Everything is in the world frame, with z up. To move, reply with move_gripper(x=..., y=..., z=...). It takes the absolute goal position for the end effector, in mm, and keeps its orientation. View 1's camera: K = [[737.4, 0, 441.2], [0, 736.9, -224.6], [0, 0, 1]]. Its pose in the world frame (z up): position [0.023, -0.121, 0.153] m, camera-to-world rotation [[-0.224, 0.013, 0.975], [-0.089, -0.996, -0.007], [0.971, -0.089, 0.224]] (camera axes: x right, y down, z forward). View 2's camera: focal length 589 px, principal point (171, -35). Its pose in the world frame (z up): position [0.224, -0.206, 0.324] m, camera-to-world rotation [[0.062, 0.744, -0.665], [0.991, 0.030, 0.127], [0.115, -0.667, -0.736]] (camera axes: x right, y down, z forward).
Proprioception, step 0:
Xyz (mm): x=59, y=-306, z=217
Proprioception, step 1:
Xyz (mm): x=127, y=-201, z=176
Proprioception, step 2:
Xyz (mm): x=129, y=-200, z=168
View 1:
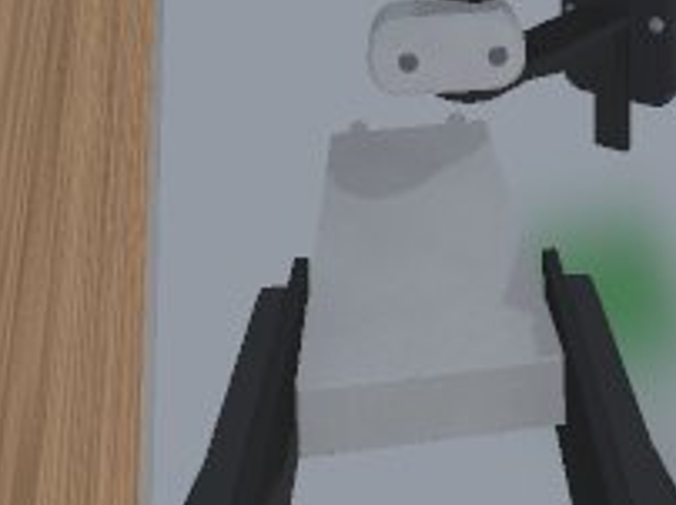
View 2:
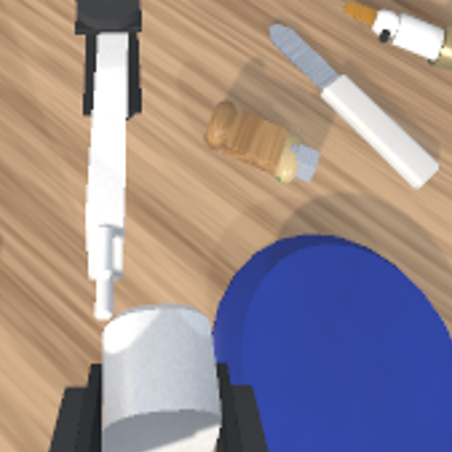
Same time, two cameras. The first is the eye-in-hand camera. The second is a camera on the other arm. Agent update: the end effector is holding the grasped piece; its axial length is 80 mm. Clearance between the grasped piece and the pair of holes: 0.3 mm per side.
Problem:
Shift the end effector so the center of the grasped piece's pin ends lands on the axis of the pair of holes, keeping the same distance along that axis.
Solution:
move_gripper(x=127, y=-192, z=180)
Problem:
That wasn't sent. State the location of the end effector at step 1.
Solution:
x=127, y=-201, z=176
